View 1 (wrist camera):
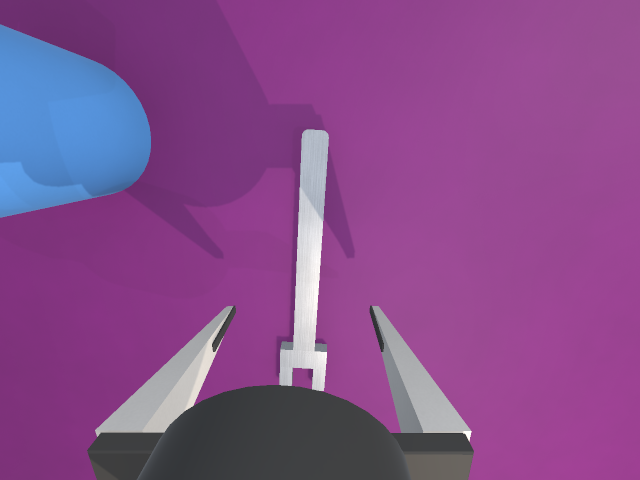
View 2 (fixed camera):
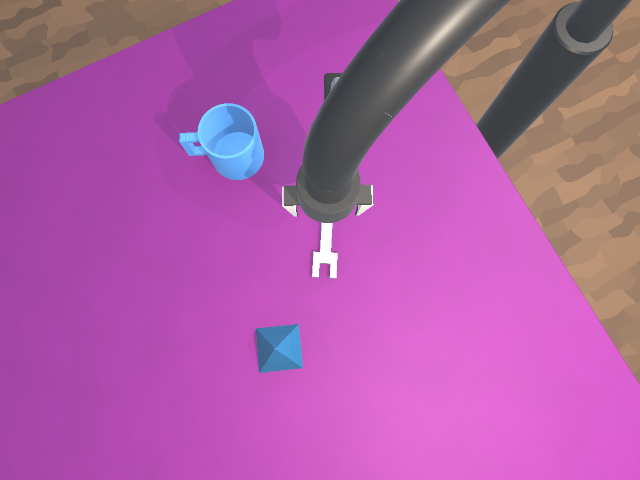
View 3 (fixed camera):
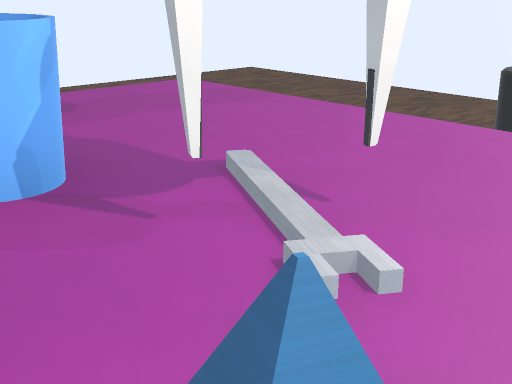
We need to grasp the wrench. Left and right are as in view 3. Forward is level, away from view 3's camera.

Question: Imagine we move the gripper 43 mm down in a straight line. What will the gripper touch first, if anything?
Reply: The table
